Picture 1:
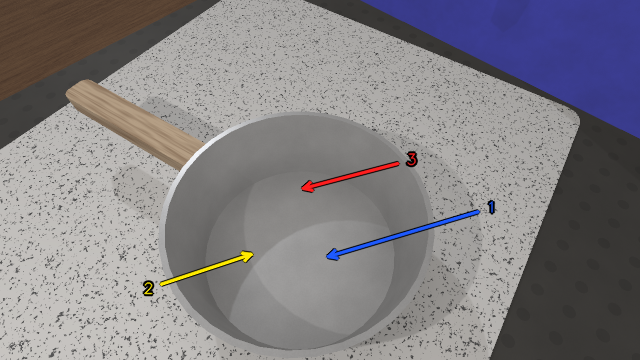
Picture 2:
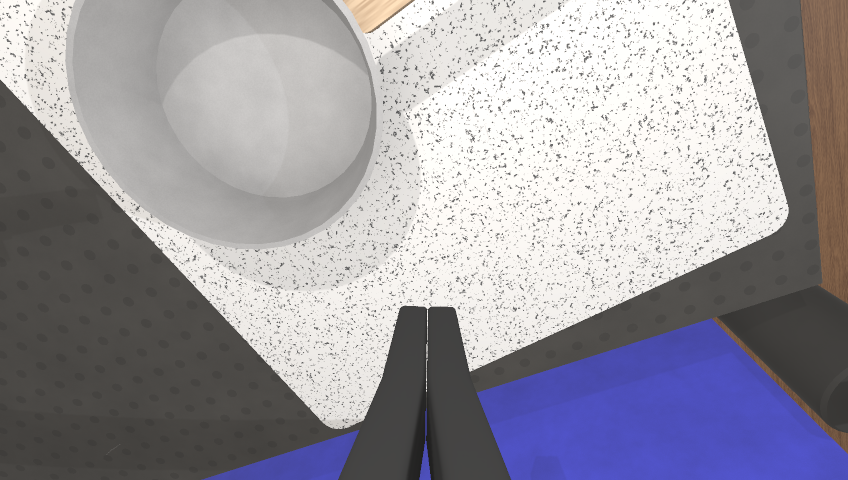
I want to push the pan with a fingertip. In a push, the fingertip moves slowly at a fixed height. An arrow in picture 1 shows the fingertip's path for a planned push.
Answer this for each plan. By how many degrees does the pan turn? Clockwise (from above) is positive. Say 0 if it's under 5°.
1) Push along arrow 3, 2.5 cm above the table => -14
